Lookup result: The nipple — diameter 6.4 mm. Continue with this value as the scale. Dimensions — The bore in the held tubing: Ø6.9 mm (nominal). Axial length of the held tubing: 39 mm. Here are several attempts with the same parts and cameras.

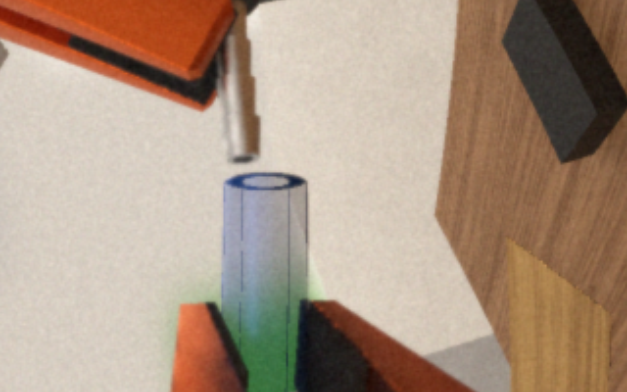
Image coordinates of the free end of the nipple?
[243, 159]

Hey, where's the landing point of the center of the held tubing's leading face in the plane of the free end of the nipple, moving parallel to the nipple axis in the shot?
[262, 154]

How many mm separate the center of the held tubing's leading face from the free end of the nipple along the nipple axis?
4.2 mm

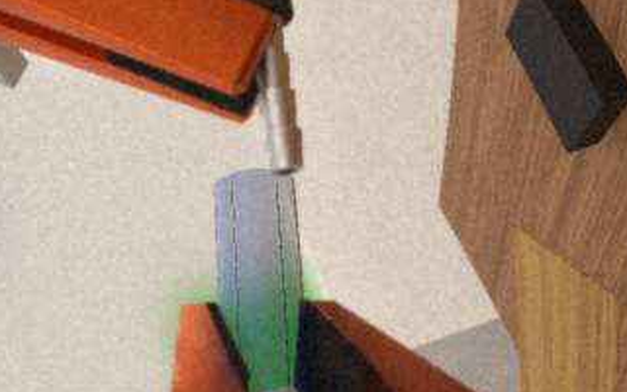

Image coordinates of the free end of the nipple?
[287, 171]

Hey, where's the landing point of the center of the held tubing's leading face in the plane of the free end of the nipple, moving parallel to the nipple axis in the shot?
[252, 173]

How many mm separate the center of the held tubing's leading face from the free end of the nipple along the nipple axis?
1.7 mm

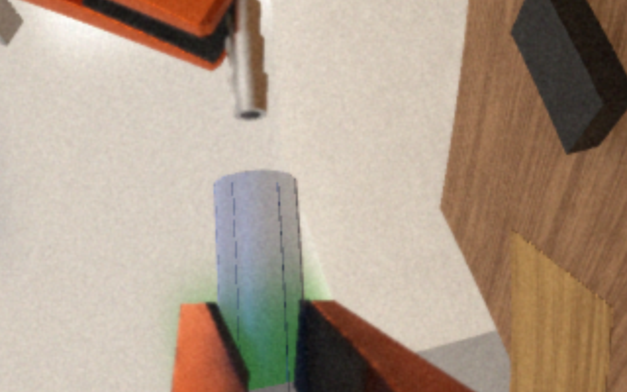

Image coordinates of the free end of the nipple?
[250, 115]

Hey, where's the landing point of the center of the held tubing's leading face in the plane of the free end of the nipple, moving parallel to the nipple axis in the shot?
[250, 115]

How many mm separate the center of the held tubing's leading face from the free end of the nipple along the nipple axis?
10.6 mm

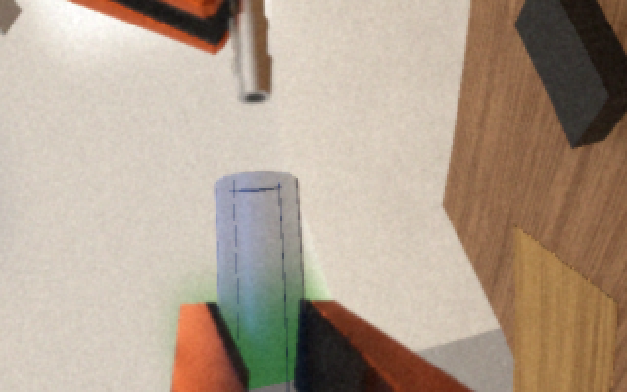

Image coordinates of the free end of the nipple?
[254, 97]

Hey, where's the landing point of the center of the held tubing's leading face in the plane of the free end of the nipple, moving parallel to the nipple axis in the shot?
[251, 107]

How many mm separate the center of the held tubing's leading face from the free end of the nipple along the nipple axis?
11.7 mm

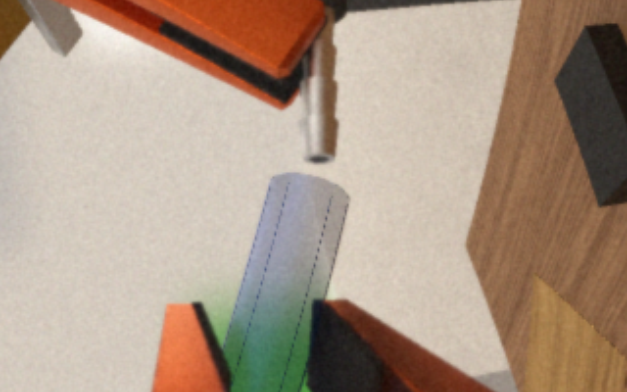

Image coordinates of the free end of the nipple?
[319, 159]

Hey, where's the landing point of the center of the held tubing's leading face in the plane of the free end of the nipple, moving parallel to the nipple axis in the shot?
[310, 151]

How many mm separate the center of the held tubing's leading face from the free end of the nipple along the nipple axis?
6.0 mm

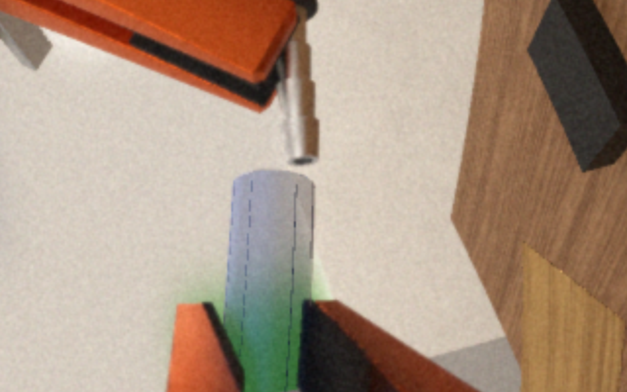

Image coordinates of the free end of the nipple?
[302, 161]

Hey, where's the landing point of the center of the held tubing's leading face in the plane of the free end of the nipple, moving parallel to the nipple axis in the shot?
[272, 157]

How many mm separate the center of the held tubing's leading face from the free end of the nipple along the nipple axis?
4.1 mm

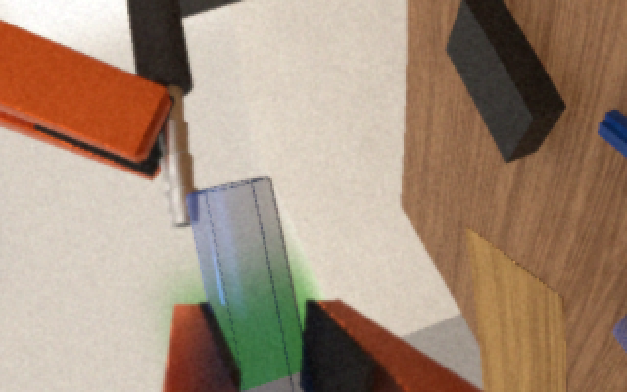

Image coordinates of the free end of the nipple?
[185, 224]

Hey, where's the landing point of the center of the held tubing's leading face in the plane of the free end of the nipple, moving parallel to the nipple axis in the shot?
[225, 169]

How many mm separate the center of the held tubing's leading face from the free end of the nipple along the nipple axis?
2.5 mm

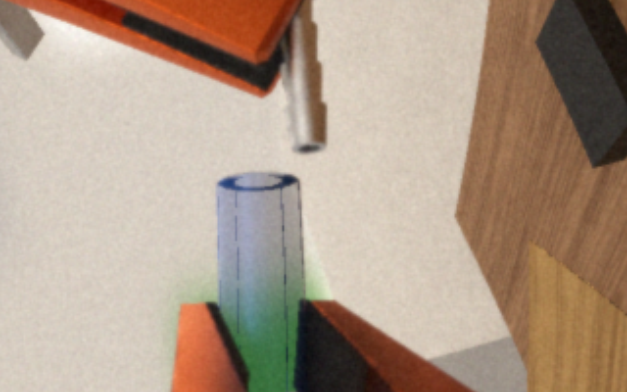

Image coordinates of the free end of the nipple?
[309, 148]

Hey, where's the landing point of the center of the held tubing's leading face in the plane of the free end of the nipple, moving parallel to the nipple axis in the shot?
[256, 161]

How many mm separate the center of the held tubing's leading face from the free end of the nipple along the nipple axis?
3.1 mm
